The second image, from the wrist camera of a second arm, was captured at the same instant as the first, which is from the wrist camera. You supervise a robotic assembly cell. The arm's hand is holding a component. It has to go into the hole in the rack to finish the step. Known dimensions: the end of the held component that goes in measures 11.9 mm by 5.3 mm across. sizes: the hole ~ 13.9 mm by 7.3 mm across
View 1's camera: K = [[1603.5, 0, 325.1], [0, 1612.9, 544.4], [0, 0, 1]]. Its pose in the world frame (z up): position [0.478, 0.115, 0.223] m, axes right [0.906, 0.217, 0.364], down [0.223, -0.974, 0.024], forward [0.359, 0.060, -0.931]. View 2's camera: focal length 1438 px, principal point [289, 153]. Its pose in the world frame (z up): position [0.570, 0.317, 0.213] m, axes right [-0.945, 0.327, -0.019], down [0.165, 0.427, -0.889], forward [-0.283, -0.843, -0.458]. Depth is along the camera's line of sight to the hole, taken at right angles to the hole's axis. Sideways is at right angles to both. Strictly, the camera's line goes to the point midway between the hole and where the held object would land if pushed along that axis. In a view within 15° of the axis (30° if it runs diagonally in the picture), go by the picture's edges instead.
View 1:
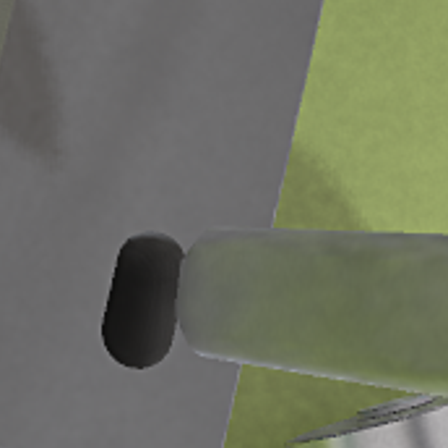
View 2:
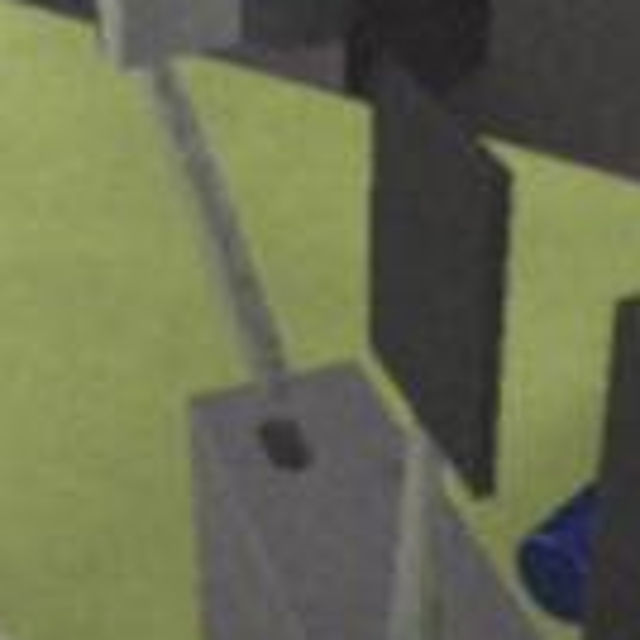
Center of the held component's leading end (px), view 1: [192, 290]
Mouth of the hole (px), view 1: [145, 299]
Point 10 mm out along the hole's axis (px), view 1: [172, 287]
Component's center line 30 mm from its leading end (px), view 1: [379, 308]
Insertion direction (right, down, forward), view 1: [-0.36, -0.02, 0.93]
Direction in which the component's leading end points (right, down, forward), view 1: [-0.56, -0.18, 0.81]
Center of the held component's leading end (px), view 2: [274, 389]
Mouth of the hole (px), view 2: [285, 443]
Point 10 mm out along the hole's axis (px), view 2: [284, 392]
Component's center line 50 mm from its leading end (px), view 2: [169, 108]
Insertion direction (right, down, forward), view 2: [0.02, 0.89, 0.46]
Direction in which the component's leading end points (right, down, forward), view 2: [0.29, 0.86, 0.43]
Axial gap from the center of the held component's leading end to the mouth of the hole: 11.0 mm
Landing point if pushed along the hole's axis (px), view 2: [275, 446]
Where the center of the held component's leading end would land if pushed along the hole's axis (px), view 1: [161, 303]
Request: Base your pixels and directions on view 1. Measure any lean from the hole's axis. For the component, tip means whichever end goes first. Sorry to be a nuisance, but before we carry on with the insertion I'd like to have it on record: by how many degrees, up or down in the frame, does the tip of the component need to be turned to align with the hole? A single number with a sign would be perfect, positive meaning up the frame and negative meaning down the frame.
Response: -14°
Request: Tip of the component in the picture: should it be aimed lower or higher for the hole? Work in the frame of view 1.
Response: lower
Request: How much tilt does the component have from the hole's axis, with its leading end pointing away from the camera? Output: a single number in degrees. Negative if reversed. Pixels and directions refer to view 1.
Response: -8
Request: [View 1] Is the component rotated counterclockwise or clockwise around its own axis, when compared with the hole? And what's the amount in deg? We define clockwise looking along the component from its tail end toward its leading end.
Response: Counterclockwise, 9°
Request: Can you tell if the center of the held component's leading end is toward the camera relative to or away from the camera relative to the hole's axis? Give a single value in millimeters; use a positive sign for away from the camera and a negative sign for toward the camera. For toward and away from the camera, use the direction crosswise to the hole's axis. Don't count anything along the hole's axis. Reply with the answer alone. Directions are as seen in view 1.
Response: 1.4
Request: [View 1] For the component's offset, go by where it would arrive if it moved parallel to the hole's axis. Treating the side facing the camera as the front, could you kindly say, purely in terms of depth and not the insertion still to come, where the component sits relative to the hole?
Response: Behind it
